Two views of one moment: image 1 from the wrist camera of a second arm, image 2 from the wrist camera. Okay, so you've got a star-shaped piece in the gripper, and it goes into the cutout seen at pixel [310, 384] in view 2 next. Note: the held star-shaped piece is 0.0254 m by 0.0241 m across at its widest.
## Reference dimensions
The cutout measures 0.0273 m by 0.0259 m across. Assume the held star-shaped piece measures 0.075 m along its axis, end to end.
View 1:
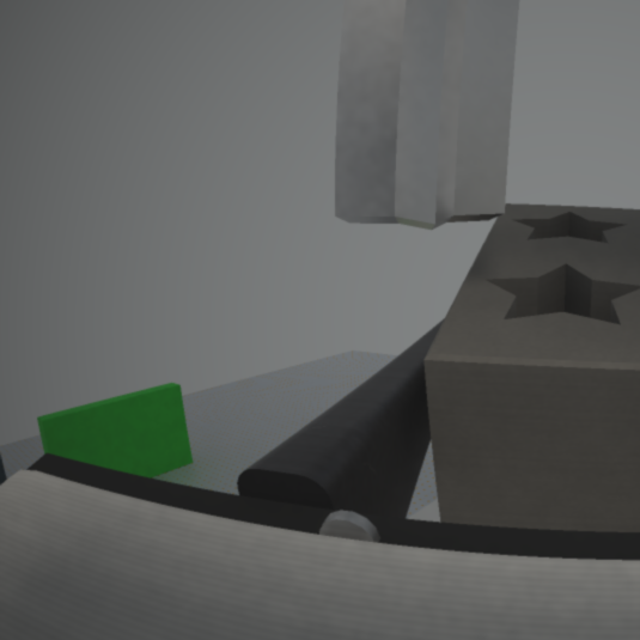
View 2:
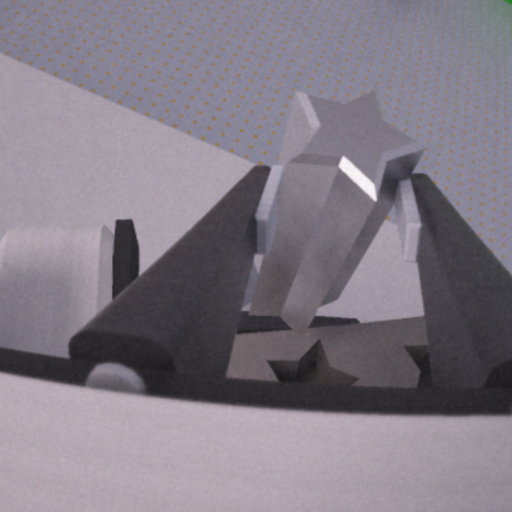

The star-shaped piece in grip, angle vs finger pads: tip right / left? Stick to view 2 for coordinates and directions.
left
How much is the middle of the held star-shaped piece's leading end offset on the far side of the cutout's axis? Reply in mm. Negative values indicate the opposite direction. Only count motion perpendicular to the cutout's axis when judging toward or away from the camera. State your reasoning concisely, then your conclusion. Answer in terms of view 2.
View 2: tip at [289, 295], cutout at [310, 384]
View 1: tip at [416, 218], cutout at [564, 292]
Let g be the gap along the axis, d the offset away from view 2's camera, and s the offset to the right in view 2
s ≈ -9.2 mm
In view 2 it looks 22.6 mm out along the axis: 0.26 g + 0.96 d + 0.1 s = 22.6
In view 1 it looks 10.4 mm out along the axis: 0.93 g + 0.09 d + 0.36 s = 10.4
Solving: g = 12.7 mm, d = 21.1 mm
Answer: 21.1
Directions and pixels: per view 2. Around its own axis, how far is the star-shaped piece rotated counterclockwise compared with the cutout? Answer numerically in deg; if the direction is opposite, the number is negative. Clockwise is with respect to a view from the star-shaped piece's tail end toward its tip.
-11
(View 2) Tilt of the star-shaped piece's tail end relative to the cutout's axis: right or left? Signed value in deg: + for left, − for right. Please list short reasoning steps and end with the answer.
Tip at [289, 295]
50 mm back along its center line: [325, 204]
If it were straight, that would be at [297, 198]
The difference has a component of 29.0 px right
At about 4.89 px/mm, that's 29.0 / 4.89 = 5.9 mm
Its tail end leans asin(5.9 / 50) = 7° that way, so its tip points left
Answer: -7
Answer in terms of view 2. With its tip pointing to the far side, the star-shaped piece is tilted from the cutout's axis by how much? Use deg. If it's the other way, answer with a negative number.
0
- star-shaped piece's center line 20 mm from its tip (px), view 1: [422, 85]
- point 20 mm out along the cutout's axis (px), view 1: [569, 169]
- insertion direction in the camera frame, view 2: [-0.08, 0.56, 0.83]
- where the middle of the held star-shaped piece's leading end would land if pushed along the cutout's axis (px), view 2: [288, 312]
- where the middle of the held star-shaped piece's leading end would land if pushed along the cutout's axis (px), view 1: [420, 295]
